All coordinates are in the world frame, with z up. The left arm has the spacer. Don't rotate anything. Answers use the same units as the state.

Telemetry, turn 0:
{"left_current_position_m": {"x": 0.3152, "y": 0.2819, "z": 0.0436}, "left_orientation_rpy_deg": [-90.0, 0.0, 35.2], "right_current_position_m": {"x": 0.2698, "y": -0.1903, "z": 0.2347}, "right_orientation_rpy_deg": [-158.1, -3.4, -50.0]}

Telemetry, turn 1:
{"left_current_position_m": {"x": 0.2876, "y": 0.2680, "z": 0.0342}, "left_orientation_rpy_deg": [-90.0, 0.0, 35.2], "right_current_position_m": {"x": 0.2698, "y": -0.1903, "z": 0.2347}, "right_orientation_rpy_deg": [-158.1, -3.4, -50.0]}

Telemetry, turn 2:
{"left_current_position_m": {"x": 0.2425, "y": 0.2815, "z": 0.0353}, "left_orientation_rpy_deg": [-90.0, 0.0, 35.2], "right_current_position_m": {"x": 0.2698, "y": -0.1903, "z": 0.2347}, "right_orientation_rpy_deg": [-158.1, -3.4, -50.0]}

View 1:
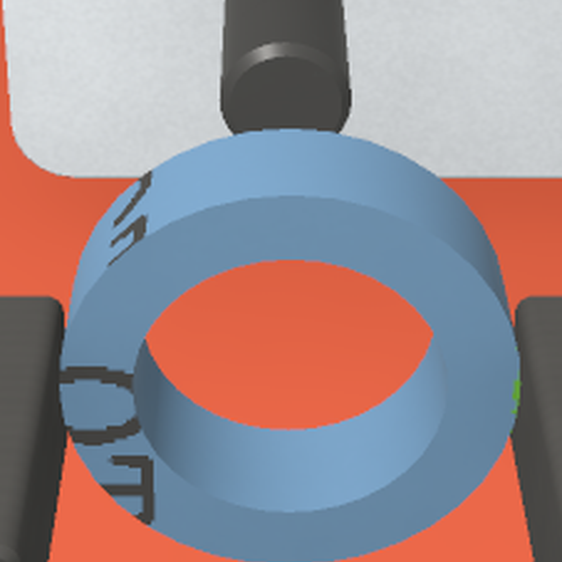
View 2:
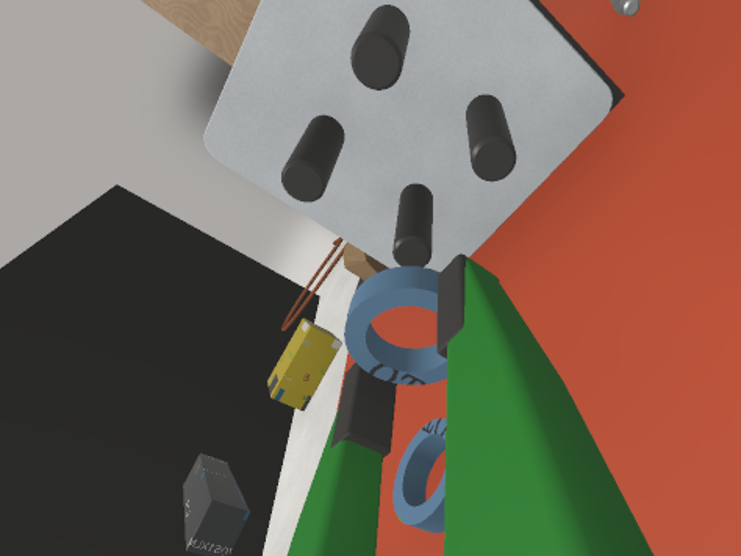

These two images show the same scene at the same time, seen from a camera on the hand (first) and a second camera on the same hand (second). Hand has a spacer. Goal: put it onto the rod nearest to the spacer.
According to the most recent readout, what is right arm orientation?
[-158.1, -3.4, -50.0]
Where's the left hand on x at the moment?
0.2425
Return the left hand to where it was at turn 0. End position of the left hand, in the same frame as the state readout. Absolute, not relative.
{"x": 0.3152, "y": 0.2819, "z": 0.0436}
